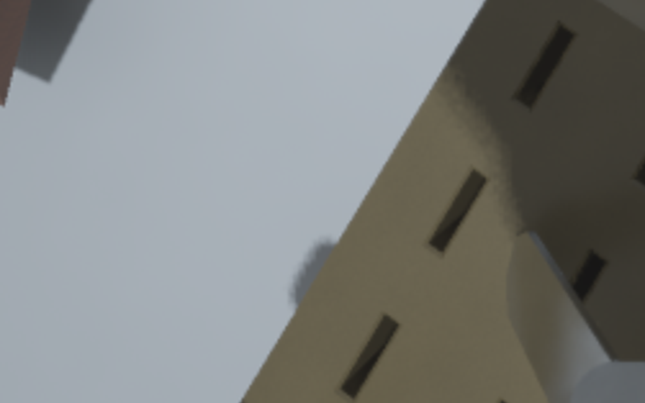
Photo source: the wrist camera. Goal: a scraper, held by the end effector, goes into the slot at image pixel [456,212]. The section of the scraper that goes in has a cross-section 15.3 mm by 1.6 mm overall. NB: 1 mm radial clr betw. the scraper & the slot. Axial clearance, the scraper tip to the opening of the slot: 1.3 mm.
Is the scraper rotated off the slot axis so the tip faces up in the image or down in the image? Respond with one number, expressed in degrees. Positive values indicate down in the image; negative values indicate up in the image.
-2.7

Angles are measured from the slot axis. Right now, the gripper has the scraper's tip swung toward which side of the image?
Left

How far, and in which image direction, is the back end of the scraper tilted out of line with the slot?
30.5° to the right

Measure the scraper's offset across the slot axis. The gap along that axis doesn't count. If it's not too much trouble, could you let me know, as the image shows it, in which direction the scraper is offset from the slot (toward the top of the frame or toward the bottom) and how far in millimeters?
Toward the bottom of the frame, 7.8 mm

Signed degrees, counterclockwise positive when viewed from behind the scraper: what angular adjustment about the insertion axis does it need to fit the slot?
-18.7

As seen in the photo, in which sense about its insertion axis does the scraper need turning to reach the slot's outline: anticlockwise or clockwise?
clockwise
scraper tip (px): (512, 257)
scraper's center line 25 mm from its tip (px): (543, 313)
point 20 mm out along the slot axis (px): (413, 246)
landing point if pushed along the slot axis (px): (514, 255)
